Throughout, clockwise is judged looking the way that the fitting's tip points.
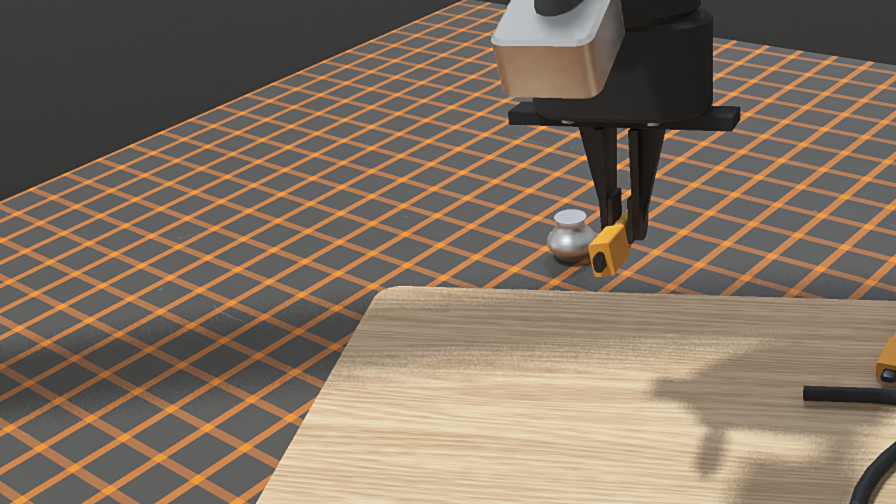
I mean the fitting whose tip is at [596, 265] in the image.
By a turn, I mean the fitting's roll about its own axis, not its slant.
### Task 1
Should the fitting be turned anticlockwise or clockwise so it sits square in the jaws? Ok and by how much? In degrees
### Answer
anticlockwise, 10.8°

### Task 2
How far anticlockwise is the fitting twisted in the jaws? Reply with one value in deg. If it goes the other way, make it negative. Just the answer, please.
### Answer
-10.8
